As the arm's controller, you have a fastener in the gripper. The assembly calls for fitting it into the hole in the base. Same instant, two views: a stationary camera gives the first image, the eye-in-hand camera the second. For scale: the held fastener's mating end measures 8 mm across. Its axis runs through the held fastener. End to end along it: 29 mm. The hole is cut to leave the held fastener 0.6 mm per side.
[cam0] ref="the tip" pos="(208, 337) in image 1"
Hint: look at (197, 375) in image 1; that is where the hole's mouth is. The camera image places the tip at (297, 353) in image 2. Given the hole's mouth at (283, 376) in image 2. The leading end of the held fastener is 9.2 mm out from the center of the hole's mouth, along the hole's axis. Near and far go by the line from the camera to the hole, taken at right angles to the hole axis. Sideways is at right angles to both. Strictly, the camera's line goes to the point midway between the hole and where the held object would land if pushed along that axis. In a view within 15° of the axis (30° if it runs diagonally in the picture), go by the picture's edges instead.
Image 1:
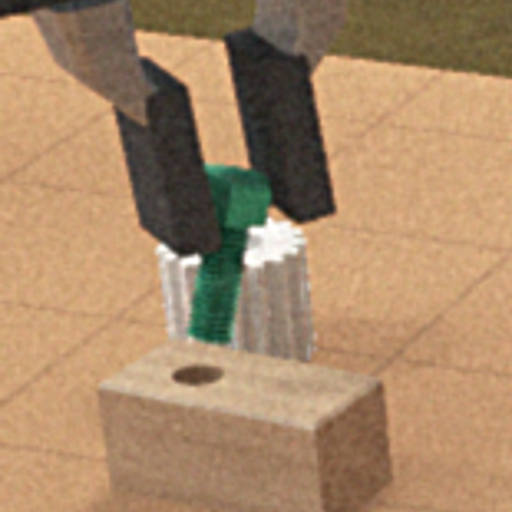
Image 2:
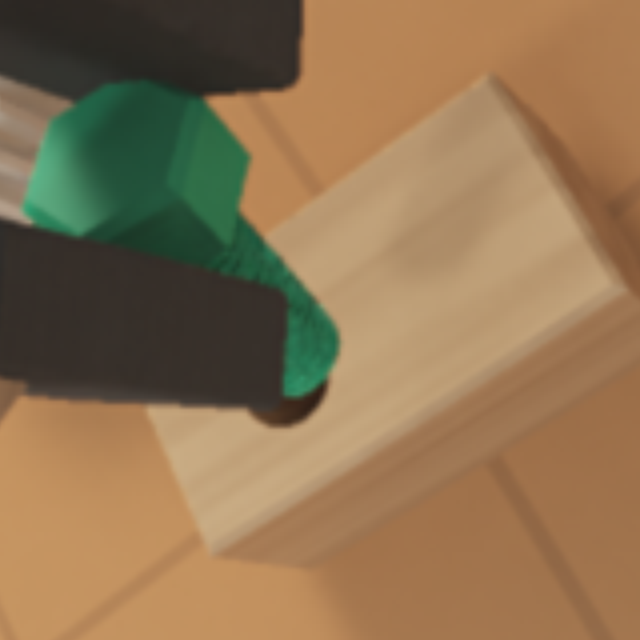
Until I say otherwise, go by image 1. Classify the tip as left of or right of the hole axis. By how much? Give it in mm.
2.6 mm right
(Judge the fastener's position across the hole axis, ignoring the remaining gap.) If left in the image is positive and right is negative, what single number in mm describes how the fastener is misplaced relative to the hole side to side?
-2.6 mm
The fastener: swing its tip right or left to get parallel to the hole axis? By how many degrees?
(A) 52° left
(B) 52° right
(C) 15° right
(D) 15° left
C
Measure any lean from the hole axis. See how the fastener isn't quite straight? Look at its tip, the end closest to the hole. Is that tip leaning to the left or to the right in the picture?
Left
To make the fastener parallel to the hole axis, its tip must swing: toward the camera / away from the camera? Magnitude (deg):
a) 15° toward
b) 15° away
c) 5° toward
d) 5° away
d
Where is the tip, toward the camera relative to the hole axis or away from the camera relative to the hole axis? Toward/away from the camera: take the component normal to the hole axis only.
Toward
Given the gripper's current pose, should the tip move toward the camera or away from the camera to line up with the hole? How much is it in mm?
5.7 mm away
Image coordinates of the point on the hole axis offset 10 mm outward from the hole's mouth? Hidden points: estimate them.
(191, 321)
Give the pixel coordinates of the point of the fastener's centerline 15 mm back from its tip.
(223, 253)
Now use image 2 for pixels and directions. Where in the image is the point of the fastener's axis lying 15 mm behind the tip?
(208, 258)
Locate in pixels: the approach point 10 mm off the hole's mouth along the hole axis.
(224, 355)
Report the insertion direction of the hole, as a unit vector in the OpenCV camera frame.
[0.61, 0.11, 0.78]
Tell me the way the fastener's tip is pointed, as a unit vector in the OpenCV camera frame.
[0.55, 0.38, 0.74]
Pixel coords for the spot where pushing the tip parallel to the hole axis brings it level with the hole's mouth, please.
(349, 373)
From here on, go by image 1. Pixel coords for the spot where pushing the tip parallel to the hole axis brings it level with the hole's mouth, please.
(214, 387)
